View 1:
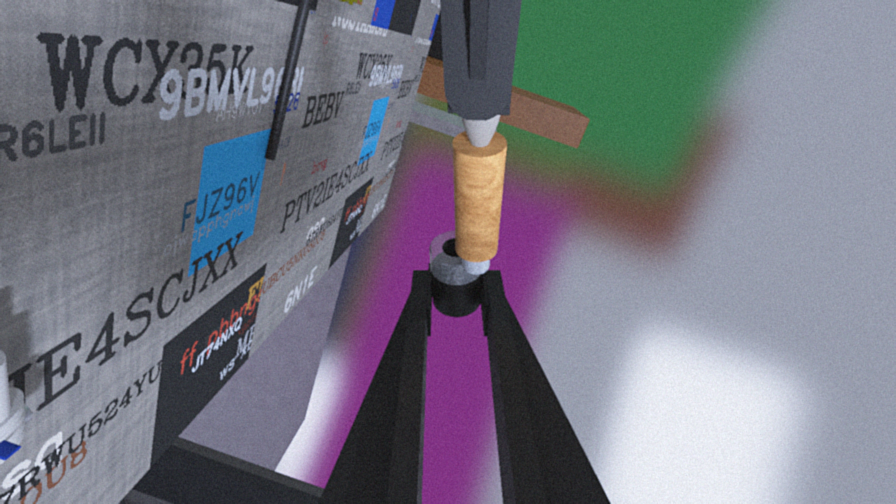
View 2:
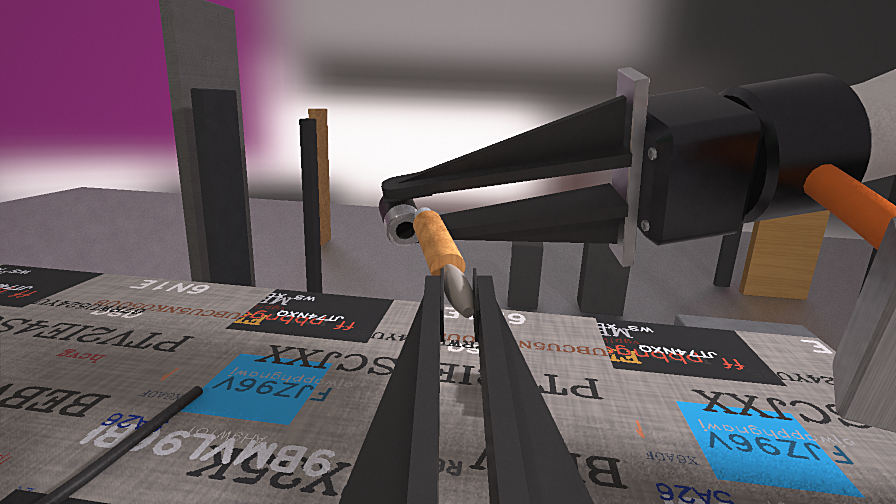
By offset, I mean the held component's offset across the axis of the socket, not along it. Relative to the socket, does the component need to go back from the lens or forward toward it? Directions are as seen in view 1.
Back from the lens, 8 mm.

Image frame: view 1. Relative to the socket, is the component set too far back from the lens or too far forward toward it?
Too far forward toward the lens, 8 mm.

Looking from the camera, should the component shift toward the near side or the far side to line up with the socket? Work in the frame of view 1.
Far side

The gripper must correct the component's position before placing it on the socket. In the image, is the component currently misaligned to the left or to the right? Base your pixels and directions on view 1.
To the right

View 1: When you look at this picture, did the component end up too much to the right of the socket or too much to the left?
right

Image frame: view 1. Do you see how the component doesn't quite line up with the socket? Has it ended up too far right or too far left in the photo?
It's ended up too far right.
